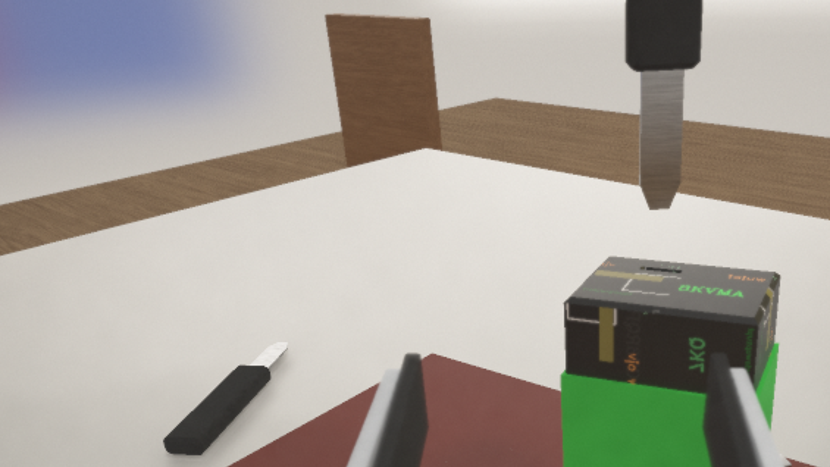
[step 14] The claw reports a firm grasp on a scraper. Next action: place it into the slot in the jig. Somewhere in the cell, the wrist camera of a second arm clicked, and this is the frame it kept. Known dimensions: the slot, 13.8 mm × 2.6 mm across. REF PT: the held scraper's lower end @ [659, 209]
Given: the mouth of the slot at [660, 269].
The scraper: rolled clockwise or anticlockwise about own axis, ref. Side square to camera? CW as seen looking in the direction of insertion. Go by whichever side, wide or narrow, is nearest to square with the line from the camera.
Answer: anticlockwise
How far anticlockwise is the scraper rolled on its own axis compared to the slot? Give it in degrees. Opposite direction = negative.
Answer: 28
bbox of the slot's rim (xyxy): [639, 266, 682, 273]
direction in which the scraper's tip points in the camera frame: [0.03, 0.88, 0.47]
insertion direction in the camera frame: [0.03, 0.88, 0.47]
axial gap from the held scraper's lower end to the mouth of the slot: 21.0 mm
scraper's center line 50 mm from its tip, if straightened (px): [663, 36]
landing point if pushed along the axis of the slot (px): [657, 273]
